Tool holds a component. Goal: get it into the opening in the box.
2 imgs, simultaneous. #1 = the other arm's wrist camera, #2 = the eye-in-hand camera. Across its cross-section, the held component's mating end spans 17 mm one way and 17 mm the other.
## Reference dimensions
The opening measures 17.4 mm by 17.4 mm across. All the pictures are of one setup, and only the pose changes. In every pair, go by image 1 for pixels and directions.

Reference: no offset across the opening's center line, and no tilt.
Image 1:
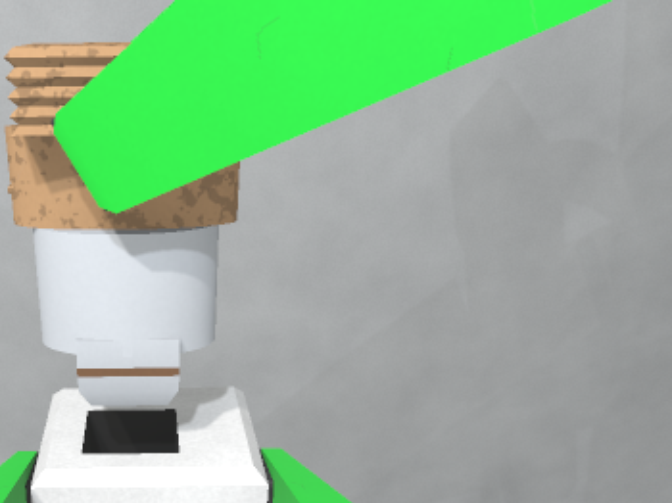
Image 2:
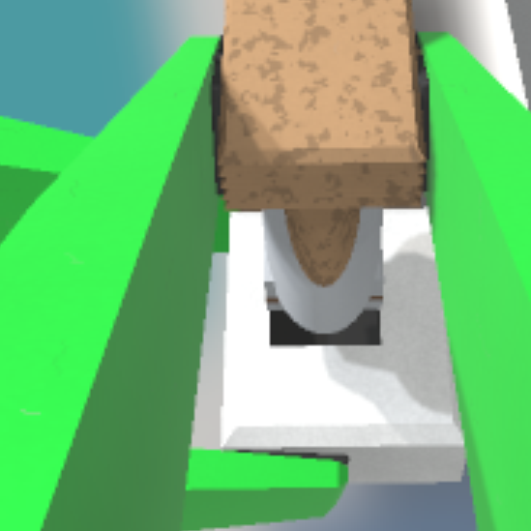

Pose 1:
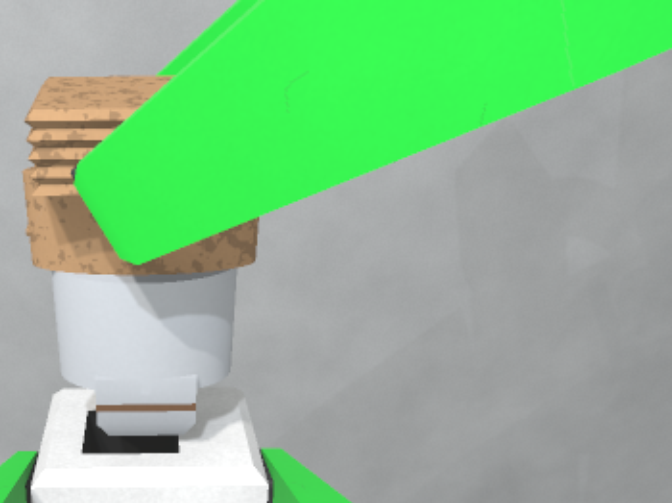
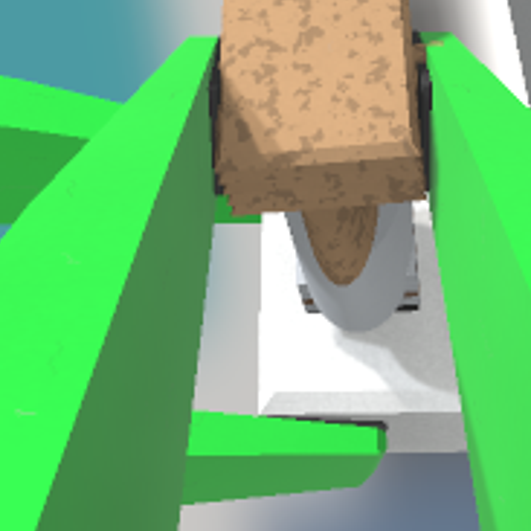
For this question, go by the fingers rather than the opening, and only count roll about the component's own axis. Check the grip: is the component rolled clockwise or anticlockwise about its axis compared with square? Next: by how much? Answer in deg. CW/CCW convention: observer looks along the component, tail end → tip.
0°

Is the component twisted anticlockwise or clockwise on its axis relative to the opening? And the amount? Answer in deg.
0°

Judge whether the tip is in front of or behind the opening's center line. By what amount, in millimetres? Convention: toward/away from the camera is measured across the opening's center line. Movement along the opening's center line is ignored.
Behind, 0.2 mm
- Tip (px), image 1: [146, 414]
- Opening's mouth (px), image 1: [131, 430]

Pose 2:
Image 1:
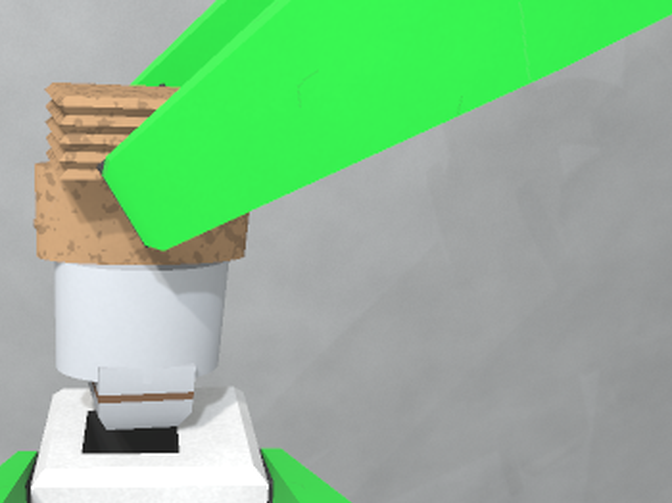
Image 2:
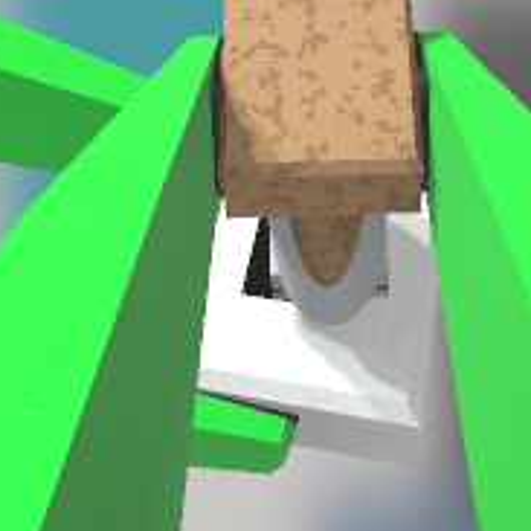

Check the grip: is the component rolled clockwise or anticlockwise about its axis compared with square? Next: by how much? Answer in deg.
0°

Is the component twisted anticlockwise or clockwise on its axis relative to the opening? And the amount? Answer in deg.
Anticlockwise, 11°

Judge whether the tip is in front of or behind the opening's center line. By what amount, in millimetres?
Behind, 4.0 mm
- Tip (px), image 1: [136, 411]
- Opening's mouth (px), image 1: [131, 430]

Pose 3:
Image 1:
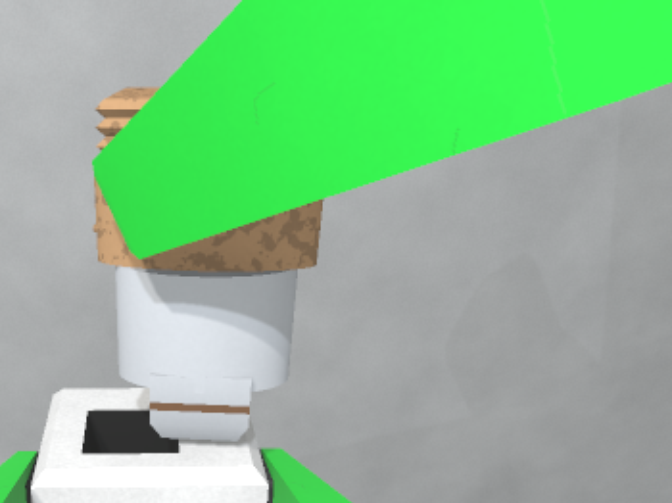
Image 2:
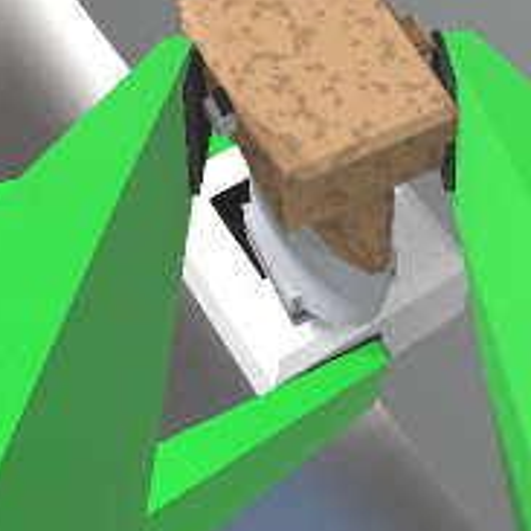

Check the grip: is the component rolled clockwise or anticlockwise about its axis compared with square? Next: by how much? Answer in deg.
Anticlockwise, 25°

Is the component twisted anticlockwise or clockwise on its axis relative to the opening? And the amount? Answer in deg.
Clockwise, 7°

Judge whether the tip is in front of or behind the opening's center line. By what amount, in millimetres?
In front, 0.5 mm
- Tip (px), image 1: [201, 422]
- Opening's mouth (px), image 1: [131, 430]

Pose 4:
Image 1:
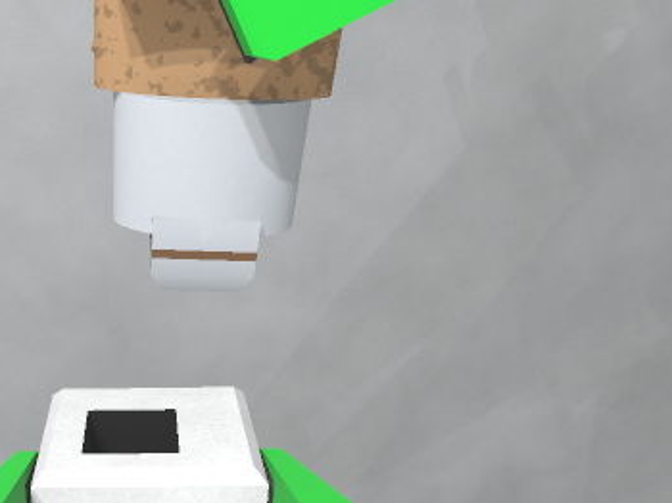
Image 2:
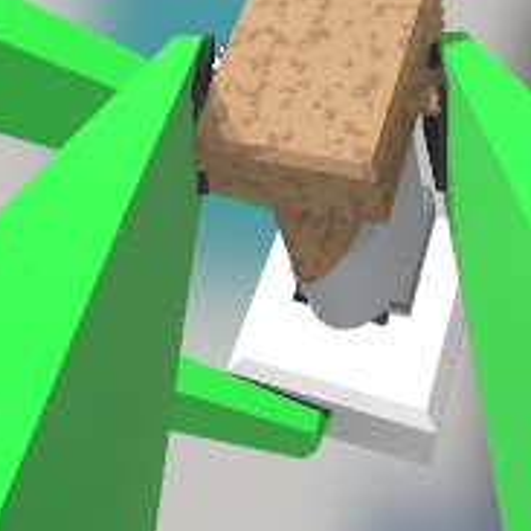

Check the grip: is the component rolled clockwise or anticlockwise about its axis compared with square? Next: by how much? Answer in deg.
Clockwise, 18°

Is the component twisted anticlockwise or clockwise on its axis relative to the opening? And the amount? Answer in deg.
0°

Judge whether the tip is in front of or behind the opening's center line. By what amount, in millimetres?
Behind, 6.7 mm
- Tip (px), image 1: [197, 274]
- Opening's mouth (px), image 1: [131, 430]

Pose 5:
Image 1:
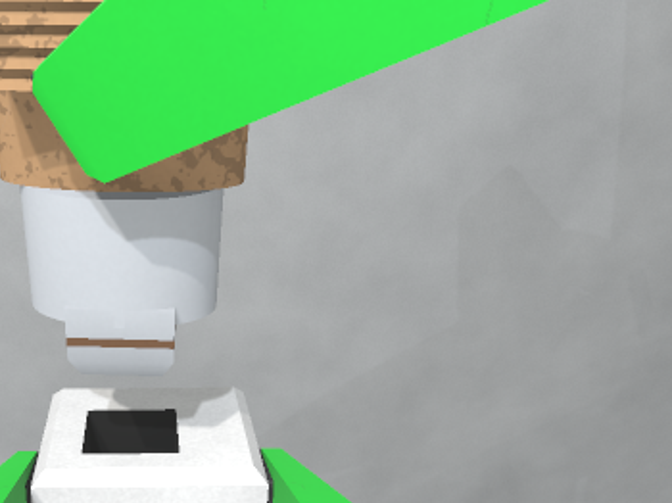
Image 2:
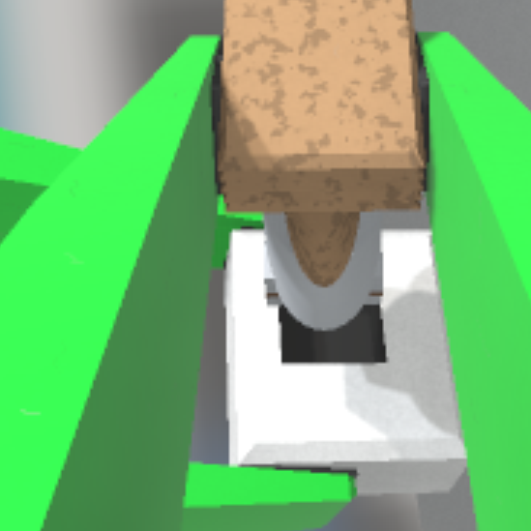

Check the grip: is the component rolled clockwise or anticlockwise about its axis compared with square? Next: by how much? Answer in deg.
0°

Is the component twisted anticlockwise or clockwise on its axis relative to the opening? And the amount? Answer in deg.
Clockwise, 3°

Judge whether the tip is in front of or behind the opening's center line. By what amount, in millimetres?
In front, 3.4 mm
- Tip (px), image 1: [125, 354]
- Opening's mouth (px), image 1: [131, 430]
